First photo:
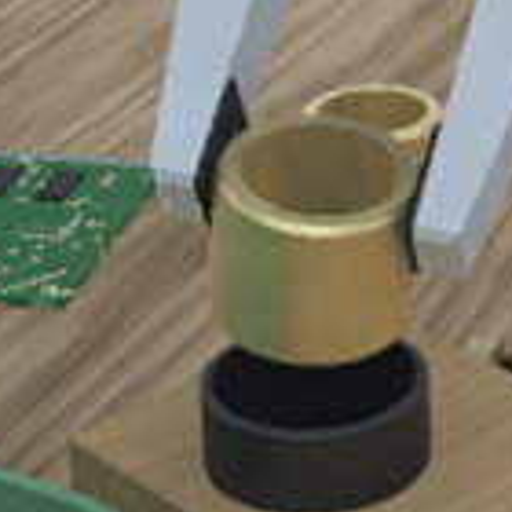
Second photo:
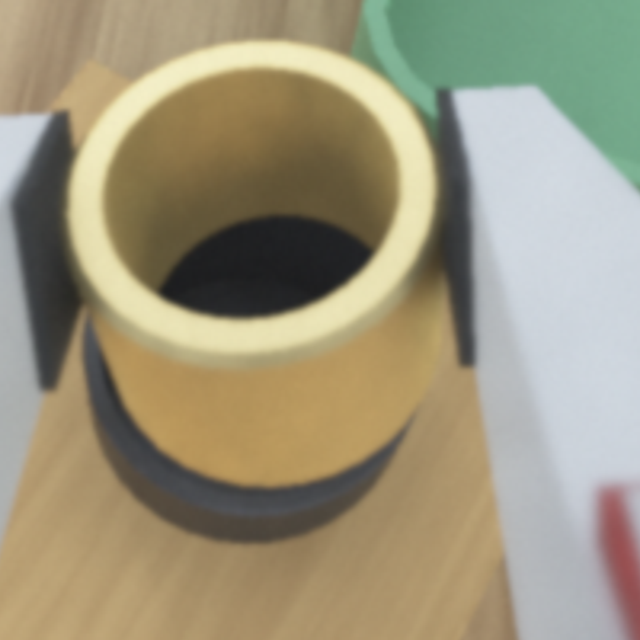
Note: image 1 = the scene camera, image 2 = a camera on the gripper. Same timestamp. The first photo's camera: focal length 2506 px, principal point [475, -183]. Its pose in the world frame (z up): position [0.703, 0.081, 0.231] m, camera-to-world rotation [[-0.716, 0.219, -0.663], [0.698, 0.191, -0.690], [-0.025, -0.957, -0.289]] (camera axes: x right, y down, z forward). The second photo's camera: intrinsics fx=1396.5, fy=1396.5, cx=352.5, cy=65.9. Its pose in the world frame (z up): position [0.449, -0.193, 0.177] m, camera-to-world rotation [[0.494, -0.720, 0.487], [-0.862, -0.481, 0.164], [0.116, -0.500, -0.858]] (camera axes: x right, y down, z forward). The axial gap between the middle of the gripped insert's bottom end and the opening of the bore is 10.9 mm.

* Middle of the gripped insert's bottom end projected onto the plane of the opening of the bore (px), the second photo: [268, 362]

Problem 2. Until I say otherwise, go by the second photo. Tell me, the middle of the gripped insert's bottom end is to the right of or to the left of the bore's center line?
Right

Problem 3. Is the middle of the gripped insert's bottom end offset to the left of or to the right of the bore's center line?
Right
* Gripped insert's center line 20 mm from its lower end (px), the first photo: [318, 187]
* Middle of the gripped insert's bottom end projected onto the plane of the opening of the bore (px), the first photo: [313, 365]

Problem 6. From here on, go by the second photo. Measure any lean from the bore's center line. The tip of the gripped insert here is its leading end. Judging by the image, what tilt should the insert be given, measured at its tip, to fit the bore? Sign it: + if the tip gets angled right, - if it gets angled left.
-9.8°

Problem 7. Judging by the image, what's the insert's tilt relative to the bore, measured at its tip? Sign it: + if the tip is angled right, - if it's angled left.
9.8°
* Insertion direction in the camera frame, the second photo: [-0.12, 0.50, 0.86]

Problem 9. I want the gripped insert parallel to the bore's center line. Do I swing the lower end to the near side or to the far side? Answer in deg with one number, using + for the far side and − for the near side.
+6.0

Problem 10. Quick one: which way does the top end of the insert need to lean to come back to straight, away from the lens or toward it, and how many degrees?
Toward the lens, 6.0°
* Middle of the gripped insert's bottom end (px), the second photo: [276, 324]
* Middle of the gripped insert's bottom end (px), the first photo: [310, 299]
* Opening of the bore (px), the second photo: [258, 336]

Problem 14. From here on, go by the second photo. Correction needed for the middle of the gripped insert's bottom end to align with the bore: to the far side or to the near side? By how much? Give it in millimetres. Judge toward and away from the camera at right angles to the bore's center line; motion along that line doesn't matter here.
Far side, 2.4 mm

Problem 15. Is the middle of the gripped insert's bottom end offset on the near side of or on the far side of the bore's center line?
Near side
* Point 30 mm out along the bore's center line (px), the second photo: [280, 210]
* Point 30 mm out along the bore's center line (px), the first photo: [305, 189]
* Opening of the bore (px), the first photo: [314, 375]
